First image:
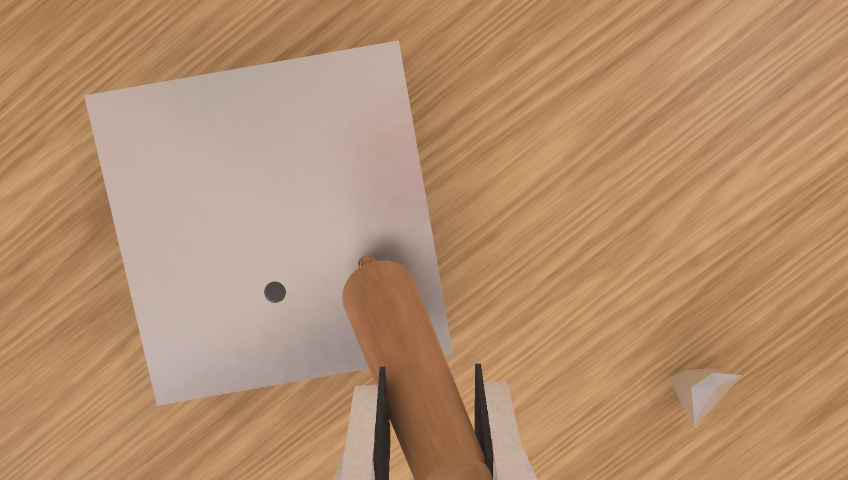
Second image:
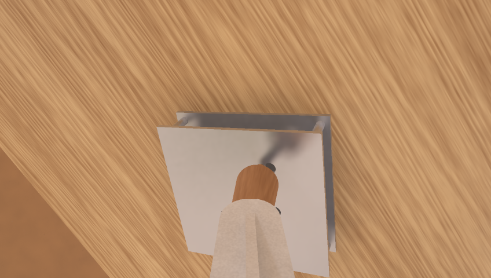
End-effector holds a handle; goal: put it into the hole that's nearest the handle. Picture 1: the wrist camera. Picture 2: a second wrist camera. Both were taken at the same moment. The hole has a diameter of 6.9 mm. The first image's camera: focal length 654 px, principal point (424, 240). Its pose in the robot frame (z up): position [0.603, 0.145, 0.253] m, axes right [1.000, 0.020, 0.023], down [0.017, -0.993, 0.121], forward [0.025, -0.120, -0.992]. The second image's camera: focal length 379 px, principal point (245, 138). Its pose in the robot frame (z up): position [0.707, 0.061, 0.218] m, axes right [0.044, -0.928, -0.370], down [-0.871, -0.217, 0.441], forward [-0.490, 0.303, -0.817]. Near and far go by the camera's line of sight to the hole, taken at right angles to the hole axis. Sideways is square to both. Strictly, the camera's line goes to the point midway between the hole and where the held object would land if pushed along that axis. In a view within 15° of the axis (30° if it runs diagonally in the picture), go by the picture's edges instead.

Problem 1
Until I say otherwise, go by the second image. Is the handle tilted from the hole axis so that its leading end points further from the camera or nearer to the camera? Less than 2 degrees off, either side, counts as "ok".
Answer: further
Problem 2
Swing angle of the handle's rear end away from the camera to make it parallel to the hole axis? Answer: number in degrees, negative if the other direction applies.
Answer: 18
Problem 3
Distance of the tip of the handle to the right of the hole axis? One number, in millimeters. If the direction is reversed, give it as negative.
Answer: -4.3
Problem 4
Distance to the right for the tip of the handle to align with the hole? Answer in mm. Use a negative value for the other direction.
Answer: 4.3
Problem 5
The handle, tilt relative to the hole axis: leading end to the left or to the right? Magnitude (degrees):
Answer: left, 8 degrees
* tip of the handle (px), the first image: (366, 263)
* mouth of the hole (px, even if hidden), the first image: (366, 276)
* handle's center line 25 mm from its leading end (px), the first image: (381, 298)
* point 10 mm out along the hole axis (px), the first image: (364, 281)
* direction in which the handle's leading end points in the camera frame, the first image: [-0.24, -0.36, 0.90]
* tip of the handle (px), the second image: (260, 168)
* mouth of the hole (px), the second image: (269, 168)
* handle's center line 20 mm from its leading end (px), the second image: (257, 182)
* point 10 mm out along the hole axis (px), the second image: (263, 177)
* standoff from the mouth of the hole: 2.8 mm
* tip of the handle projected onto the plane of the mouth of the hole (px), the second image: (262, 166)
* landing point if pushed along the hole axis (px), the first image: (367, 261)
